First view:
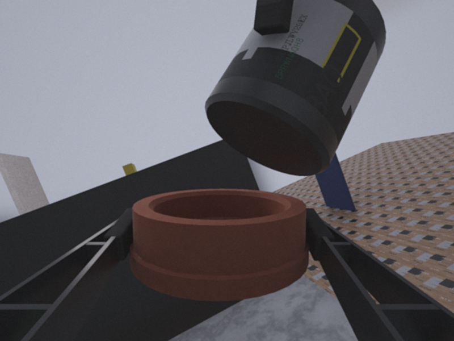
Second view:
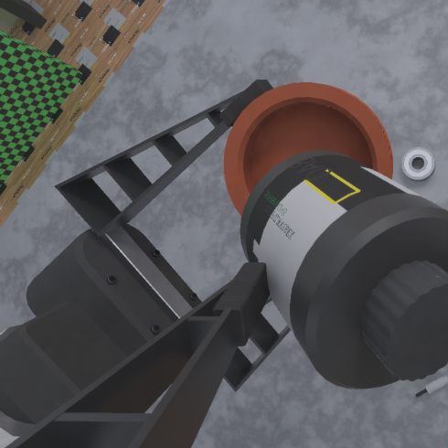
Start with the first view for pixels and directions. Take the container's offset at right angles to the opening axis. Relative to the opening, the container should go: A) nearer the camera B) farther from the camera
B
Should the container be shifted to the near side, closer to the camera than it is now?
No
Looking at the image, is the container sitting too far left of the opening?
No
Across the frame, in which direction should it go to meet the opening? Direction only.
left
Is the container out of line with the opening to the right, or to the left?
right
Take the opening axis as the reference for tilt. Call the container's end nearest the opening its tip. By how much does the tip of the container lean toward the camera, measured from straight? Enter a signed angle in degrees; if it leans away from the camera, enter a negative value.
21.0°
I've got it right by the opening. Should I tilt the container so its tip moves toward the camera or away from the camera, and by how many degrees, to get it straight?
Tip away from the camera, 21.0°
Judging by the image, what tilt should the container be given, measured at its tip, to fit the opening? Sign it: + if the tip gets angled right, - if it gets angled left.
28.1°
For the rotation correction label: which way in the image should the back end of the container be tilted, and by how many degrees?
Left, 28.1°
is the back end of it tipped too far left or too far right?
right
